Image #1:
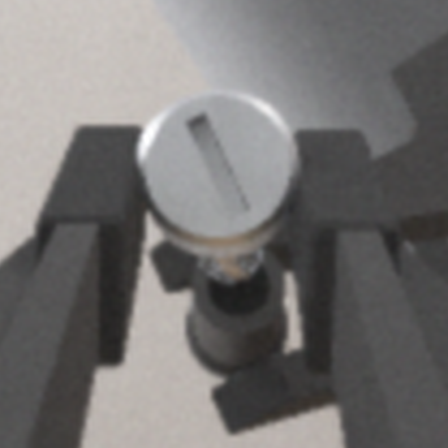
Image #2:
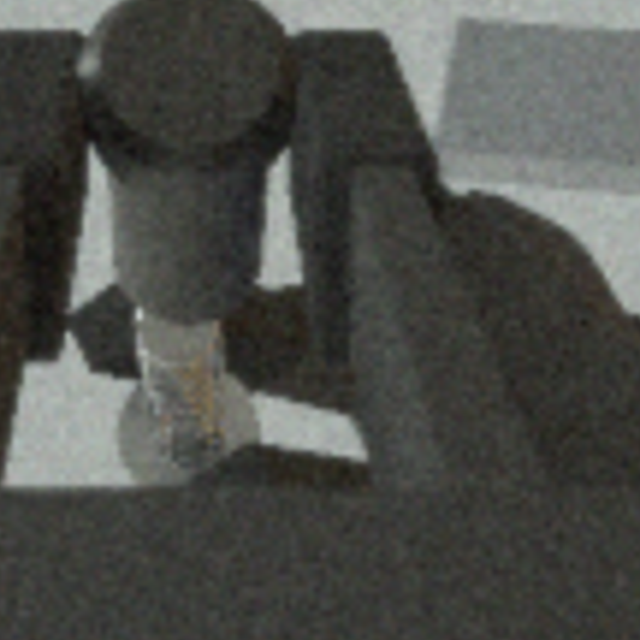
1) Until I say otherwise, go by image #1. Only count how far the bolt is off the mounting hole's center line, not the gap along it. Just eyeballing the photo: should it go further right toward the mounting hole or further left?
It should go further right.
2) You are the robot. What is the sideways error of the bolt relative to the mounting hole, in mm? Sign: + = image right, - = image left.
-1.2 mm
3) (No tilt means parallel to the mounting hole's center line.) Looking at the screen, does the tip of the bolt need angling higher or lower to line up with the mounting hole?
Lower
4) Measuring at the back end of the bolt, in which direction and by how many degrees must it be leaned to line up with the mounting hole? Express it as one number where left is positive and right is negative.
-1.9°
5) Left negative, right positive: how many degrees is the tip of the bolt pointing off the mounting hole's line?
1.9°
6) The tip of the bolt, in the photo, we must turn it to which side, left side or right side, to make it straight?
left
